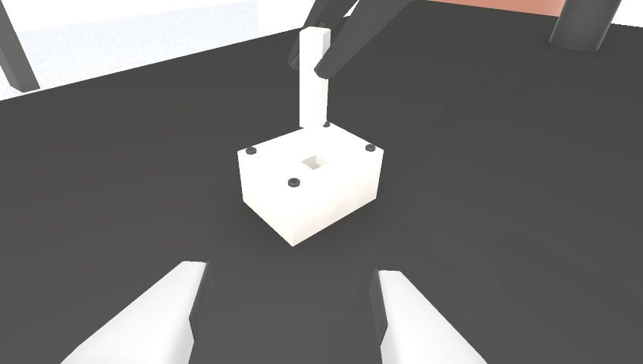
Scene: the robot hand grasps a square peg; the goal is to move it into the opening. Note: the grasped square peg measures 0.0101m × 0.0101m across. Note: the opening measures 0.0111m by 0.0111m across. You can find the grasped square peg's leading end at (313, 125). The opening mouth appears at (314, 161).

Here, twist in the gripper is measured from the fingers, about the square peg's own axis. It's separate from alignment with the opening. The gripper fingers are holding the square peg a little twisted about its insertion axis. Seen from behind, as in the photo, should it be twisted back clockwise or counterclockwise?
Clockwise

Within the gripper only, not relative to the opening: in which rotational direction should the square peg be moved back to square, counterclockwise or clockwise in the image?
Clockwise

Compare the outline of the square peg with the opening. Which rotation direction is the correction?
Clockwise

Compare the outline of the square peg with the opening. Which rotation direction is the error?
Counterclockwise

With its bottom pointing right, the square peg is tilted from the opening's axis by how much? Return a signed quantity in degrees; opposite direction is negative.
0

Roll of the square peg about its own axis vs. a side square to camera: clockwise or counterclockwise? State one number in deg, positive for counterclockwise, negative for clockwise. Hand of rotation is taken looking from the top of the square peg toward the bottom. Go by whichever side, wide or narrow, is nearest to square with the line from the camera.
-20

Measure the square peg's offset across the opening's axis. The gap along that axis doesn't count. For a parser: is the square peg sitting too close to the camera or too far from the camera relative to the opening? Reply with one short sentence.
It is too close to the camera.

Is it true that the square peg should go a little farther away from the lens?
Yes

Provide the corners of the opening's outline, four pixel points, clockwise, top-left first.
(300, 160), (315, 154), (329, 162), (313, 169)

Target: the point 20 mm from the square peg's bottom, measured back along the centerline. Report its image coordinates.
(314, 85)

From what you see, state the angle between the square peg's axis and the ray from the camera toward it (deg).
64

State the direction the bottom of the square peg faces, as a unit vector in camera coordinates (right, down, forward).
[-0.04, 0.82, 0.58]

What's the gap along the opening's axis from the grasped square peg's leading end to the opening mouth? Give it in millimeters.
23.1 mm

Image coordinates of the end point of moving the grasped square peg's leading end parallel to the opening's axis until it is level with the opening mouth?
(312, 164)

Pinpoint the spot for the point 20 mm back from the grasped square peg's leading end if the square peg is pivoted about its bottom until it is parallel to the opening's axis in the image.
(314, 85)
